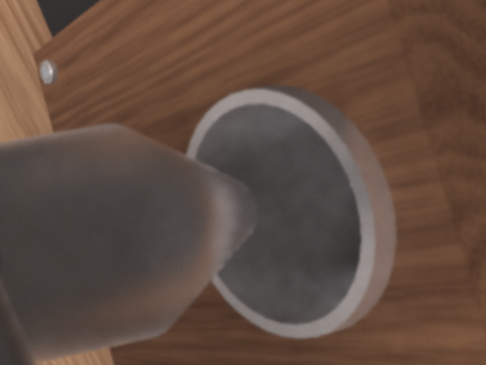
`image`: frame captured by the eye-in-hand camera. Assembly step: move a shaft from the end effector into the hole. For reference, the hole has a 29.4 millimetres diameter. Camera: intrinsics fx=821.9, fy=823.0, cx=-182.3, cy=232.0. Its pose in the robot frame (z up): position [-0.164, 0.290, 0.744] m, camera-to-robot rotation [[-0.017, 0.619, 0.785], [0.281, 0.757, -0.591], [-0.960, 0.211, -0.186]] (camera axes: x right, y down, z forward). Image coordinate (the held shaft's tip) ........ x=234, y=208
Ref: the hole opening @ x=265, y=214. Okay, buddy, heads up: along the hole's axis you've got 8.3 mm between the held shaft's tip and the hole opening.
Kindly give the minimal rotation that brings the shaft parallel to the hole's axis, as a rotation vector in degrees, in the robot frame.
[-2, 1, 0]
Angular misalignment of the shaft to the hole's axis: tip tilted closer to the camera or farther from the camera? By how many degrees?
0°
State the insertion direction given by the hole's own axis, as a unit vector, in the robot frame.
[0.00, 0.00, -1.00]
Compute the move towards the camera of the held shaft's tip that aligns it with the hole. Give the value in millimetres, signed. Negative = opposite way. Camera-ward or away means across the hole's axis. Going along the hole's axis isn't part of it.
-6
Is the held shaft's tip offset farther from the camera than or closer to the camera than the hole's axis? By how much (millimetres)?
Closer, 6 mm
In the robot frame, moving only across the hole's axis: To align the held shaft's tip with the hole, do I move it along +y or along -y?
-y
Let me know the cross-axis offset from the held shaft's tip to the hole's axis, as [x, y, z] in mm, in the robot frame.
[5.6, -1.5, 0.0]
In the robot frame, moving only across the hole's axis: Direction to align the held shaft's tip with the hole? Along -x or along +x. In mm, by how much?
+x, 6 mm
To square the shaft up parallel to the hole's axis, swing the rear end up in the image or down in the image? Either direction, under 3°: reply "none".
none
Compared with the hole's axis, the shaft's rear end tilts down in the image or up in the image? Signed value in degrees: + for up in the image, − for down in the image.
+2
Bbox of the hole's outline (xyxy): [191, 104, 360, 323]
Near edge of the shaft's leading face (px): x=255, y=203
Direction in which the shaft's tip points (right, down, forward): [0.97, -0.18, 0.18]
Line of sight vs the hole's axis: 51°
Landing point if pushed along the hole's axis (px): x=292, y=195
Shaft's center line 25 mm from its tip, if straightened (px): x=50, y=252
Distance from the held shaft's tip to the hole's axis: 6 mm
